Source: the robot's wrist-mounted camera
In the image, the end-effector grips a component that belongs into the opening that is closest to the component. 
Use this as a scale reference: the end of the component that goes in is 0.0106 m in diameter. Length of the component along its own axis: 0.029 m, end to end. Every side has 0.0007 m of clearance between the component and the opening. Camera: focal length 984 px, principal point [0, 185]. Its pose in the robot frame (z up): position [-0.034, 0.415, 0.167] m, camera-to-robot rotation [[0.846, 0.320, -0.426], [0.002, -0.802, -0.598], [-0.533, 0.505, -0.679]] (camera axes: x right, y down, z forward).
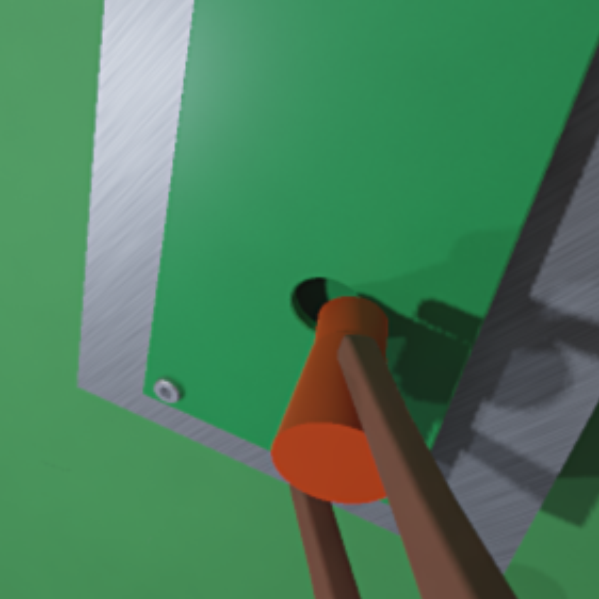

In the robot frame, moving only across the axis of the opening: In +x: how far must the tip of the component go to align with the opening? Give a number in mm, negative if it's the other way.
-4.3
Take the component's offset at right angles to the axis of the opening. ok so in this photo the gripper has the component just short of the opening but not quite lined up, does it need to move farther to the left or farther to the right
farther to the left
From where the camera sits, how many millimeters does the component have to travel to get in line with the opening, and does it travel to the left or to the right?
4.2 mm, to the left
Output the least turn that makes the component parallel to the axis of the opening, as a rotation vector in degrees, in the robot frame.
[-3, -12, 0]
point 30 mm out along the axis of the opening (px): [263, 432]
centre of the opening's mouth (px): [327, 309]
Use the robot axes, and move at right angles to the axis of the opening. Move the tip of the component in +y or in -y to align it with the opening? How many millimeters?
1.0 mm -y
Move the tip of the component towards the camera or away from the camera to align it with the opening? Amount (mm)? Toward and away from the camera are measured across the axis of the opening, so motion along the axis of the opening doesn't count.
1.5 mm away
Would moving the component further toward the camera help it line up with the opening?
No
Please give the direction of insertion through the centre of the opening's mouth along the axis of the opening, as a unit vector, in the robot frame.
[0.00, 0.00, -1.00]
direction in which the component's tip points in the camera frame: [0.35, -0.60, 0.72]
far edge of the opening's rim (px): [316, 333]
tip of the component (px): [353, 319]
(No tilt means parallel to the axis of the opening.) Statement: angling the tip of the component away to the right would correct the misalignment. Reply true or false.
true
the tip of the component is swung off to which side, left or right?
left
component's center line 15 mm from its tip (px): [344, 389]
